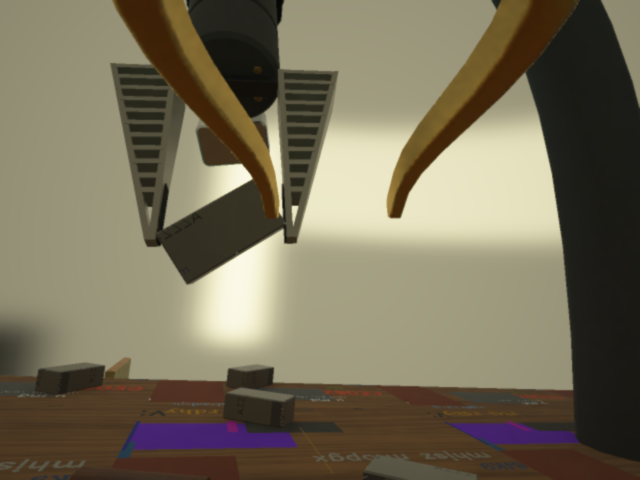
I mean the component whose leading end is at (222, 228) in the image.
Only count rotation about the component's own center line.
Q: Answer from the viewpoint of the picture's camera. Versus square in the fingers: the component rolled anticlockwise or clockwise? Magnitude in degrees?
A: 30° anticlockwise
